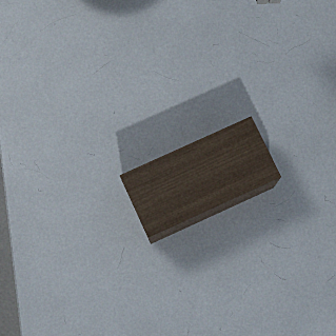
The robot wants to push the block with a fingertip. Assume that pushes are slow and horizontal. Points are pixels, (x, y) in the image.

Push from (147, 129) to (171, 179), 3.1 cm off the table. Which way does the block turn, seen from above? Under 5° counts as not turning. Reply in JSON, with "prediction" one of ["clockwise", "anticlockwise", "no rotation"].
{"prediction": "anticlockwise"}
